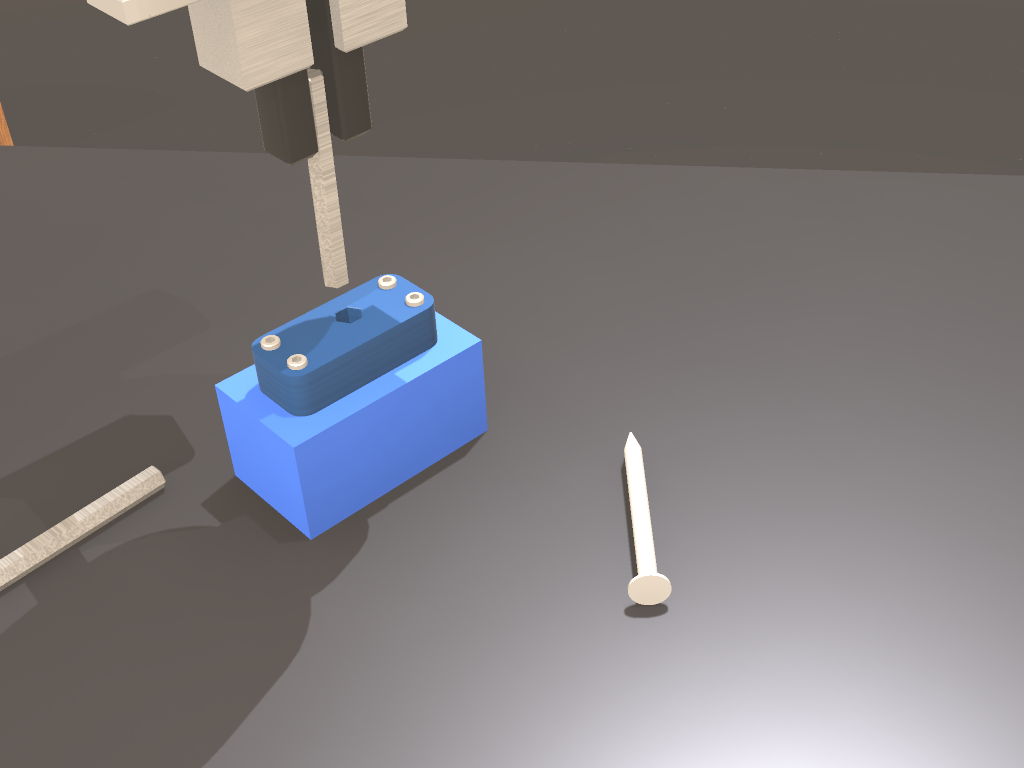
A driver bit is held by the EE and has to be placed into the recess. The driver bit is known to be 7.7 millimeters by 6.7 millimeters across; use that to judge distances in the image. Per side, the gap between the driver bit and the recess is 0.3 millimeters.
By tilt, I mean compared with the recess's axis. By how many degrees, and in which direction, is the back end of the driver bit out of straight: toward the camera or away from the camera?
2°, away from the camera

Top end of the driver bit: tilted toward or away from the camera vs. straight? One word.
away

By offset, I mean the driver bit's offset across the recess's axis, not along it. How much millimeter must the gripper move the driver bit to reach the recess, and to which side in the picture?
2.2 mm to the right
